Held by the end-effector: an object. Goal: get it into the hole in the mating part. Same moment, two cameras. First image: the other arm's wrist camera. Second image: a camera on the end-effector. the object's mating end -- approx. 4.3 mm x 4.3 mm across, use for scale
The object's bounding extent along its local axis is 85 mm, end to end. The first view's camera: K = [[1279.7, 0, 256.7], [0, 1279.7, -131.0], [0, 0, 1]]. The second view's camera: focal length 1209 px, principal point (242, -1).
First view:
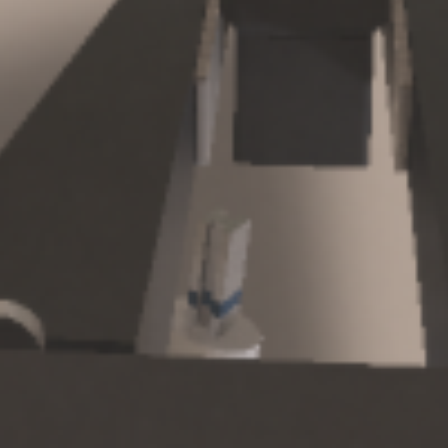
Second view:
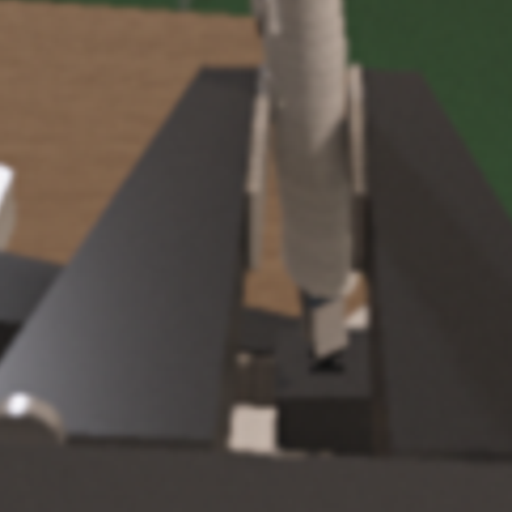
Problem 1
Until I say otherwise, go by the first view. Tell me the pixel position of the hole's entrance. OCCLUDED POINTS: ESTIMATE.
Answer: (302, 136)
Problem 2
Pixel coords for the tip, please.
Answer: (224, 220)
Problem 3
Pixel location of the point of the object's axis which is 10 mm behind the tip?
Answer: (214, 299)
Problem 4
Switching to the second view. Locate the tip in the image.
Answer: (324, 340)
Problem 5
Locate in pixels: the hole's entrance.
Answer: (326, 360)
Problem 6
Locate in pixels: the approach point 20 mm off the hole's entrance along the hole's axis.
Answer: (319, 241)
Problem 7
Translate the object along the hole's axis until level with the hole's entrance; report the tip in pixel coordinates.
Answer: (328, 403)
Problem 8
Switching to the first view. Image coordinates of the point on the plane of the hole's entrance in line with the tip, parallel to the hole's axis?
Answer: (225, 132)
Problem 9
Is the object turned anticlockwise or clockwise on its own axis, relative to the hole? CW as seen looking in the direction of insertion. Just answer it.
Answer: anticlockwise
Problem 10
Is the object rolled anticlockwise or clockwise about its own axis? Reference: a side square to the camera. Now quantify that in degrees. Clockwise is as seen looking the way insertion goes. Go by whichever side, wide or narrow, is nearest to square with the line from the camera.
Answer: Can't tell exactly from this view: probably between 18° anticlockwise and 72° anticlockwise. A closer look or another angle would help.
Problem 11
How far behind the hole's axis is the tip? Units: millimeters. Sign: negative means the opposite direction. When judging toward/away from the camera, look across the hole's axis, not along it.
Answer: 0
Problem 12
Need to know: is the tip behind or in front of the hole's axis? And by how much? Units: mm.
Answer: 0 mm
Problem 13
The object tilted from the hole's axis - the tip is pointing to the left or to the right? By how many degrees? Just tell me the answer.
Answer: 6° right
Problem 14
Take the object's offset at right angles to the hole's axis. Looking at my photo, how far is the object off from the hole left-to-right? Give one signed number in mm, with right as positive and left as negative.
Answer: -8 mm
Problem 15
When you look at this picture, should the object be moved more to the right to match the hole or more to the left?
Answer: right
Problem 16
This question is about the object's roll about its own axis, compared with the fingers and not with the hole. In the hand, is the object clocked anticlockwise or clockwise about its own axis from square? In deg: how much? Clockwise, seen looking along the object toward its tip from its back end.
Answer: Hard to tell from this view: somewhere between 1° anticlockwise and 34° anticlockwise. I'd look again from closer, or from another side.
